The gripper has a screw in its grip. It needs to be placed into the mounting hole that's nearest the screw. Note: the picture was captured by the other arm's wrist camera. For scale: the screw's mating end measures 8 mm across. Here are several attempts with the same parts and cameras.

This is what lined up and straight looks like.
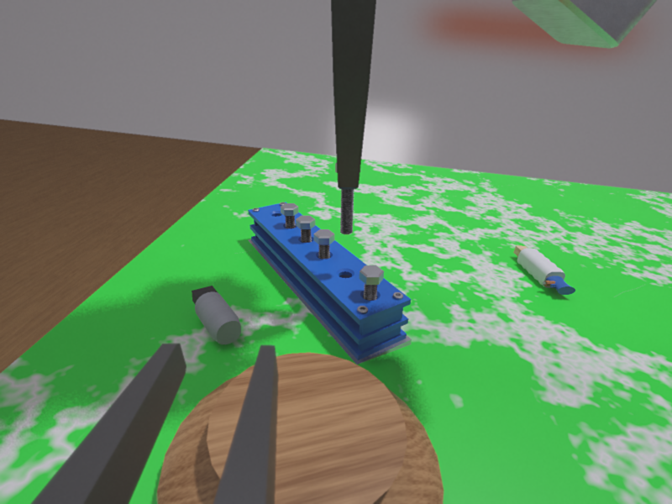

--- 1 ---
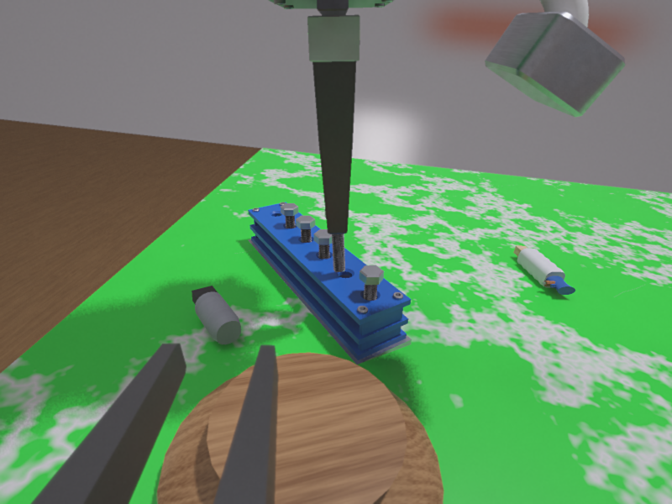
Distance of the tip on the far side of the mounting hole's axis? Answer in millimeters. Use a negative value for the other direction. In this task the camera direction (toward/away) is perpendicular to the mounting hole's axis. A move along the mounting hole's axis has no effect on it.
-2

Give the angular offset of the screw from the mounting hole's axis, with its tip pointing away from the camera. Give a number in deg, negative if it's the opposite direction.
3

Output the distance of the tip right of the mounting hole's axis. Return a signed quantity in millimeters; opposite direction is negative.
-4

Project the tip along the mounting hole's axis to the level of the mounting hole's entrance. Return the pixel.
(339, 274)

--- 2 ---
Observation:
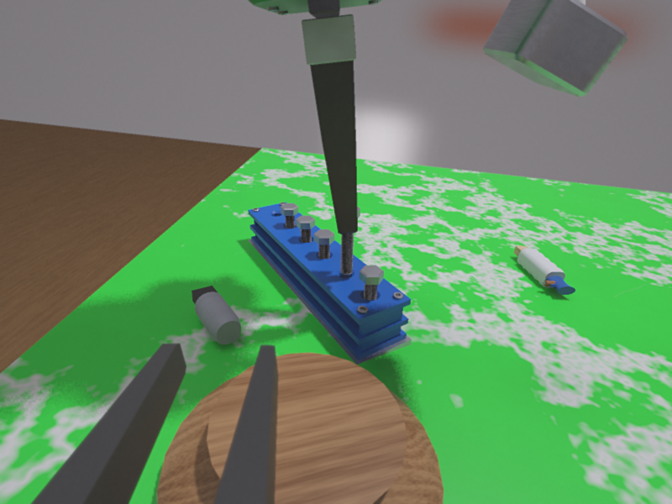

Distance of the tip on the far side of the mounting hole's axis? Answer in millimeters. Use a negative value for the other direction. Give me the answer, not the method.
-5

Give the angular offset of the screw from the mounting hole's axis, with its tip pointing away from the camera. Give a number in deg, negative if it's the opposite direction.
-2

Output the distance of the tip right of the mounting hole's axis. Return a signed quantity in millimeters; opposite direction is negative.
1

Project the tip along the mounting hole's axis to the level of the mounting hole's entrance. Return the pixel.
(346, 276)

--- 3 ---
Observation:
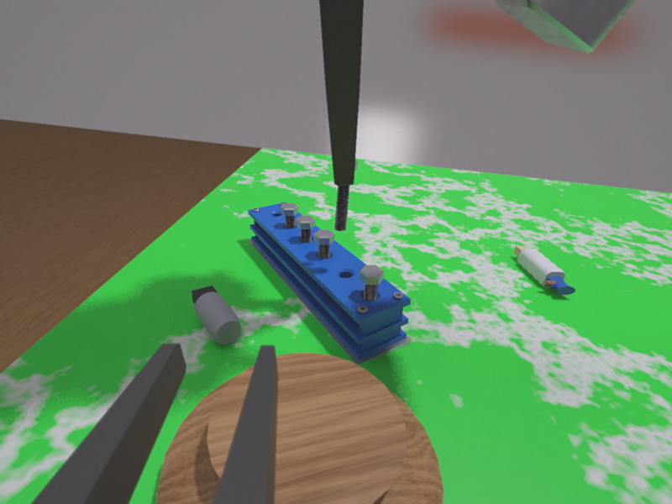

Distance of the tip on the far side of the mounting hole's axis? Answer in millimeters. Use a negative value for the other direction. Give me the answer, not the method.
6

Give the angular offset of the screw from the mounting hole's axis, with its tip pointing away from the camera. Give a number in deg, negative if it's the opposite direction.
-7

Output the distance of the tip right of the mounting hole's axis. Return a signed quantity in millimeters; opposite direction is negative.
-4

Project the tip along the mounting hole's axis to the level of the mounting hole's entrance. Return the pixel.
(339, 267)

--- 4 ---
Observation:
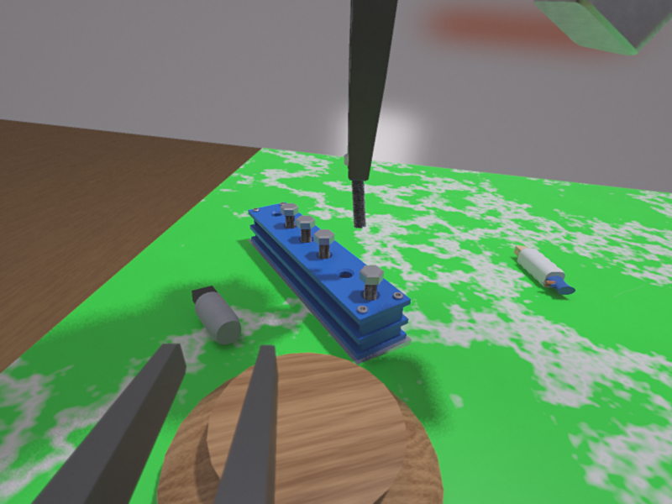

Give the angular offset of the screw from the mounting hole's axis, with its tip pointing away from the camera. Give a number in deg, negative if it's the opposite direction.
-5

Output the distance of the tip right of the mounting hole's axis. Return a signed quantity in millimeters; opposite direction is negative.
8

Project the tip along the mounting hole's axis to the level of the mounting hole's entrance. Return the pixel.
(357, 273)

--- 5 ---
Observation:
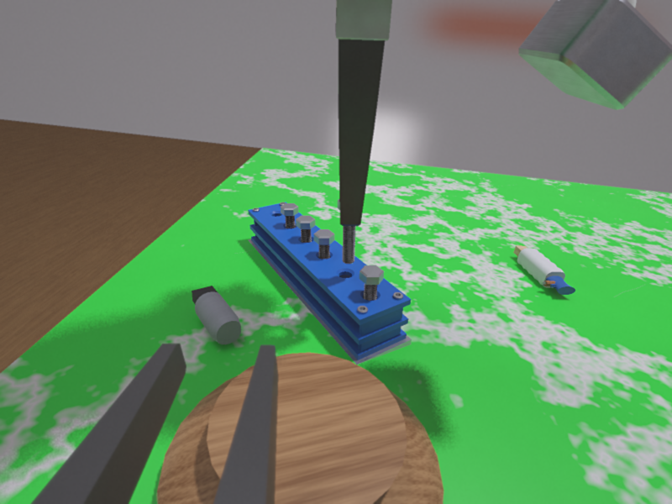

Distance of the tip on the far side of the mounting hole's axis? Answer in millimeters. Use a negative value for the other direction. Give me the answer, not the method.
-5

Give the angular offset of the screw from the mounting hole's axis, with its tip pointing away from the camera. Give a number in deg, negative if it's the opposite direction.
8

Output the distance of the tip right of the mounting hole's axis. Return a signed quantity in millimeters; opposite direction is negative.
2

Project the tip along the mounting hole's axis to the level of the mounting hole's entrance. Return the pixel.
(347, 277)

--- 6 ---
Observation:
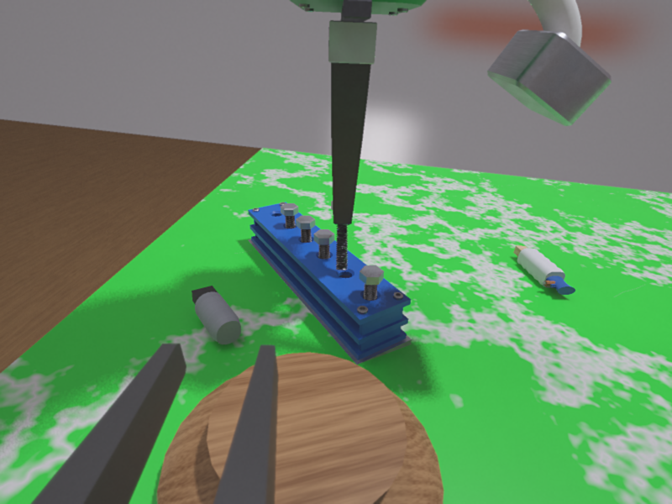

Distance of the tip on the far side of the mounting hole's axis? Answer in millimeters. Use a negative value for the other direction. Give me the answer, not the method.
-2

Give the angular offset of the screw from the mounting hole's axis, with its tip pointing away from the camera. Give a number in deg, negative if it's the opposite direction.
-21

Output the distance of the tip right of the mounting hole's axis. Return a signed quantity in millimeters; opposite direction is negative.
-2

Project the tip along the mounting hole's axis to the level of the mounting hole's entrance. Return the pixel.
(341, 274)
